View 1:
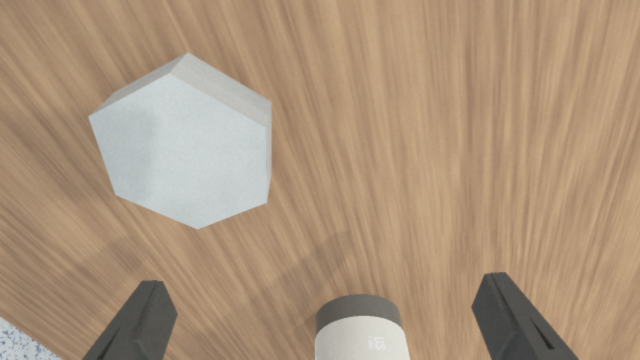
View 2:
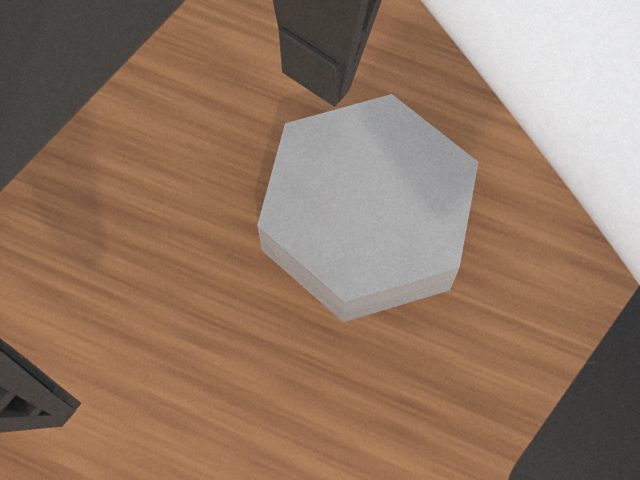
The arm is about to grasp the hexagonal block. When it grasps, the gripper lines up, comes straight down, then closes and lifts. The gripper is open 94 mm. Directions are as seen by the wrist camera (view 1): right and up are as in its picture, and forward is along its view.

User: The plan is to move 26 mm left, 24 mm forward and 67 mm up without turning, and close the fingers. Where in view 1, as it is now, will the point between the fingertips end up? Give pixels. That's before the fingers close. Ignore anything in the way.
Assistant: [254, 95]

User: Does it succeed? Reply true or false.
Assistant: false

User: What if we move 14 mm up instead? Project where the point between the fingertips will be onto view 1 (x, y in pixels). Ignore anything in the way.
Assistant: [323, 248]

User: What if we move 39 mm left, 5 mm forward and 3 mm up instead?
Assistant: [202, 280]
